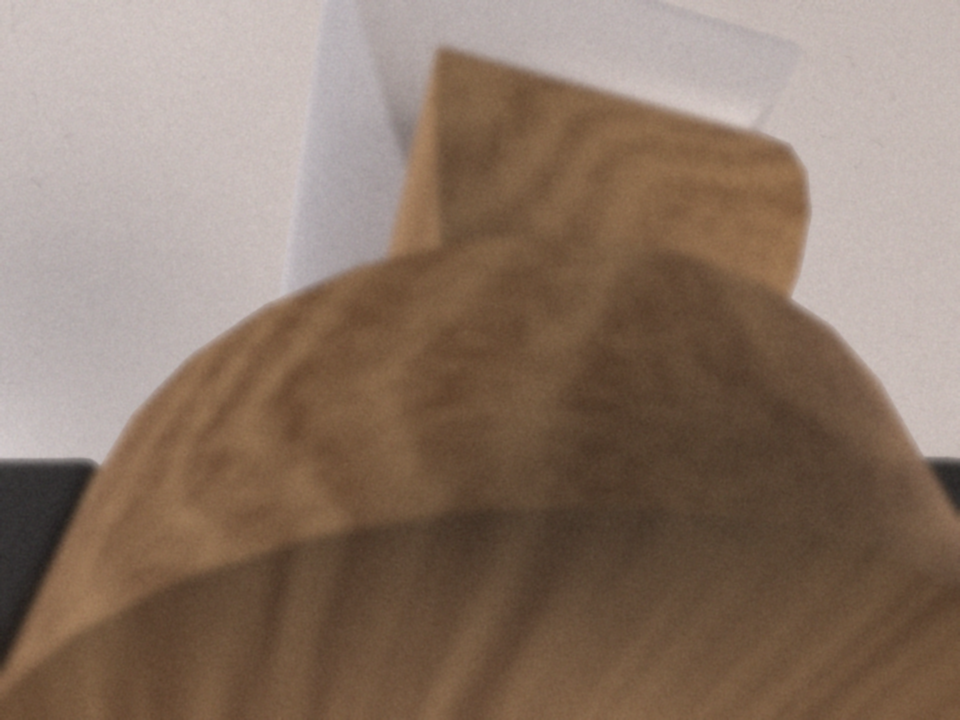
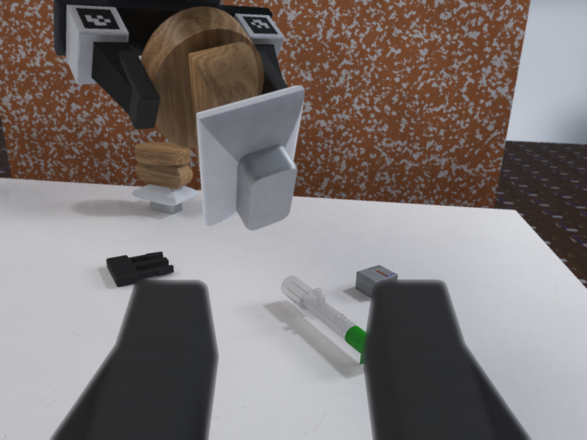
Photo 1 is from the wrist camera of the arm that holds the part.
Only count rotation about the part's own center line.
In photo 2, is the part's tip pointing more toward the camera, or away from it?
Toward
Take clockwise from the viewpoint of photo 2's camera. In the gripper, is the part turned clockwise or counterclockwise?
Counterclockwise
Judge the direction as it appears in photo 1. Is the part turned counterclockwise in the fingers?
No
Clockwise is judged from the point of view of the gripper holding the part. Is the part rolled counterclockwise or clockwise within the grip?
Clockwise
